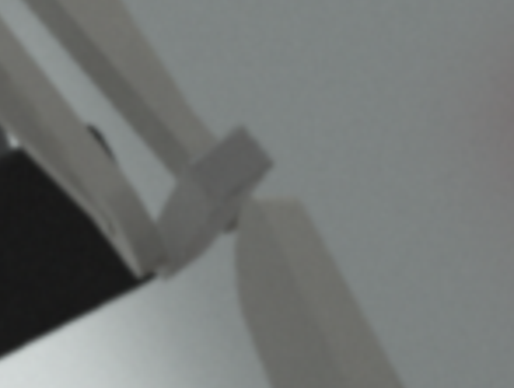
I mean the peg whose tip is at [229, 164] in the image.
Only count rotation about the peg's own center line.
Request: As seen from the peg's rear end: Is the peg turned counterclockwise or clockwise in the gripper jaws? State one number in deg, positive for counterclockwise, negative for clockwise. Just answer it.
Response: -10.1
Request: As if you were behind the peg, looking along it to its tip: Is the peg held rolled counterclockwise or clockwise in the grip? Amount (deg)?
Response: Clockwise, 10.1°
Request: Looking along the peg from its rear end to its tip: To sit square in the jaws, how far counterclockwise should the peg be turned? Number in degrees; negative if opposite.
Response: +10.1
